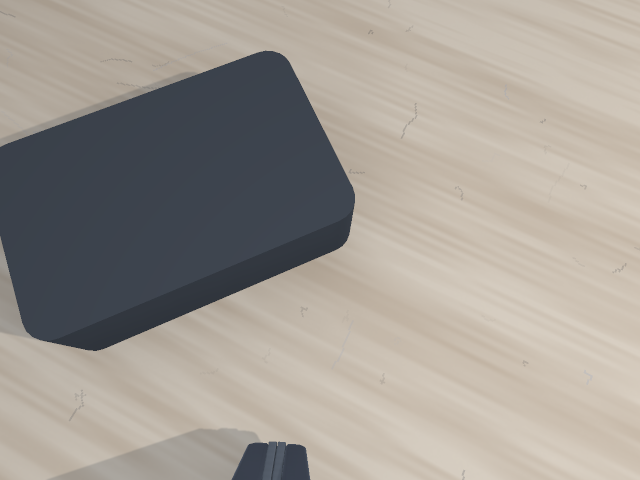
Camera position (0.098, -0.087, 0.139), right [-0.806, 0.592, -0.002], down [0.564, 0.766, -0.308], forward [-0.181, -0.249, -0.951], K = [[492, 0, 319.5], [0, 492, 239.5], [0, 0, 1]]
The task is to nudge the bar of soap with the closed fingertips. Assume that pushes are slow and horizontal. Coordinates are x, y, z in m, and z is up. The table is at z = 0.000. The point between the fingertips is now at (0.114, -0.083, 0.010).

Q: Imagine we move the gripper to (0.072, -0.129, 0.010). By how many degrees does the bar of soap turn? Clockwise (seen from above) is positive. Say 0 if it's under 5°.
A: -16

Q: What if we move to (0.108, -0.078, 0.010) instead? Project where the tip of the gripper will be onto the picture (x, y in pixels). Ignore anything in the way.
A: (309, 456)

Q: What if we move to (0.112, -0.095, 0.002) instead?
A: (259, 409)
